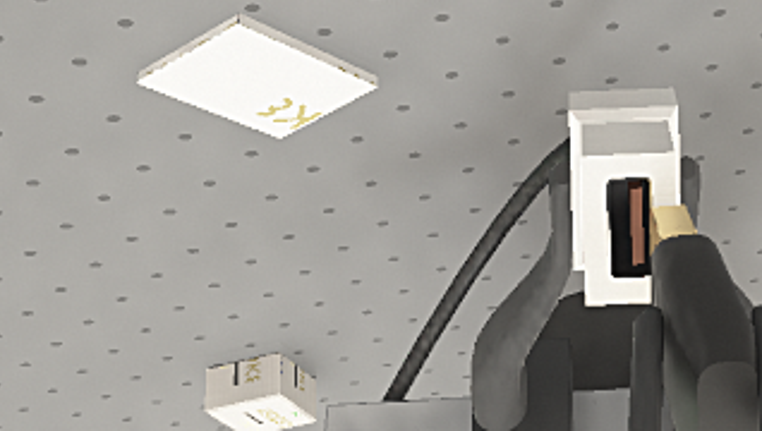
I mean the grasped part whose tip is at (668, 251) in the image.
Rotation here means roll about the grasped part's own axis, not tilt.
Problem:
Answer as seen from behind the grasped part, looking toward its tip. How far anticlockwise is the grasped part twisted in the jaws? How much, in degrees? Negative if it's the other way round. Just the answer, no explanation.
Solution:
-1
